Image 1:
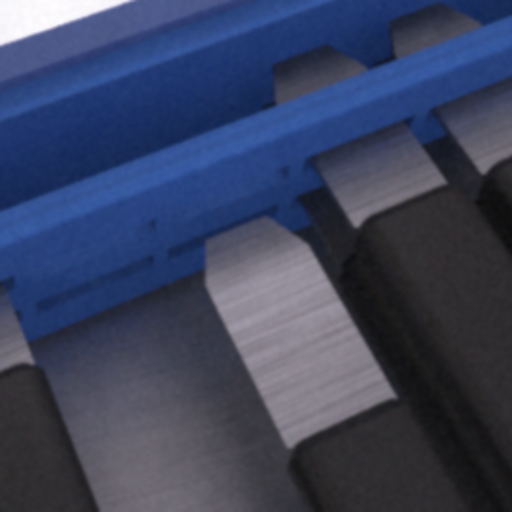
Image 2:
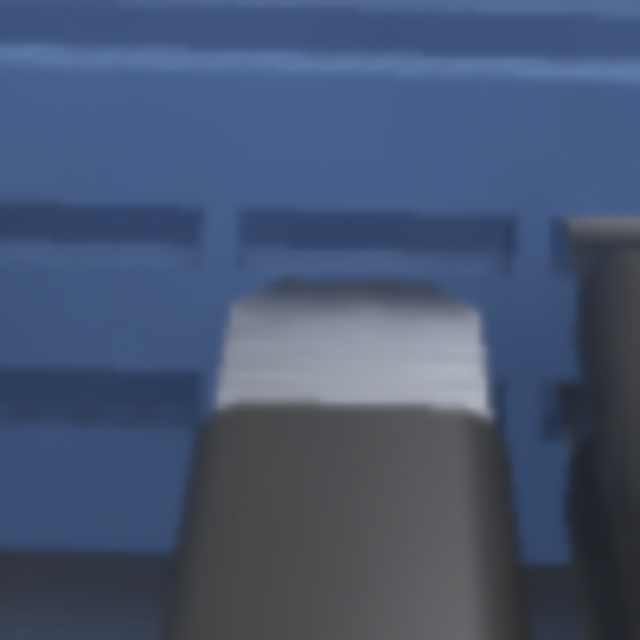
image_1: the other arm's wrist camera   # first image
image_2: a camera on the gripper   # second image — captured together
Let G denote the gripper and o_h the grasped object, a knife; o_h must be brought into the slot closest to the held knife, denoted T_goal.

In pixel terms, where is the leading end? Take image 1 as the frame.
(236, 228)

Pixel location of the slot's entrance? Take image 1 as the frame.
(230, 195)

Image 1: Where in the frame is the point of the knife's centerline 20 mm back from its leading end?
(290, 328)

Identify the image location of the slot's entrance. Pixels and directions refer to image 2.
(376, 242)

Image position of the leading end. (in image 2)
(355, 283)

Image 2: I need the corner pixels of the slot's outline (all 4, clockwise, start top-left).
(238, 208), (515, 215), (512, 276), (238, 269)

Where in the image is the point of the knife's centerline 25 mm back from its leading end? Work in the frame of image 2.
(352, 402)

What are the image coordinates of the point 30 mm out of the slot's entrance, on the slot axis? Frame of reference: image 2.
(377, 376)

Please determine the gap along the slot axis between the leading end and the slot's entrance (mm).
5.7

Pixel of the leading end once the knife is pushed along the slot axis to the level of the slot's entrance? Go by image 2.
(356, 260)

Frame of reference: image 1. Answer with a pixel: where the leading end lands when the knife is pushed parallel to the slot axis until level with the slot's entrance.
(221, 202)

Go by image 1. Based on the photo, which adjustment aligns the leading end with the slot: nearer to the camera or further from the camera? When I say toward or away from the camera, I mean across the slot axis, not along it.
nearer

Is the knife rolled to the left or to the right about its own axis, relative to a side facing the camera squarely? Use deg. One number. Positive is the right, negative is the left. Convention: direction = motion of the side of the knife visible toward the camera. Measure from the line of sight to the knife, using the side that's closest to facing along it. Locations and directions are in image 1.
17.1

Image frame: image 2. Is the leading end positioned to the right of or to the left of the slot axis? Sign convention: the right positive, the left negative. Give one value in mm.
-1.7

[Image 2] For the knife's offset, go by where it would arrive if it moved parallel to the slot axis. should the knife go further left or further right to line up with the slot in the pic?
further right
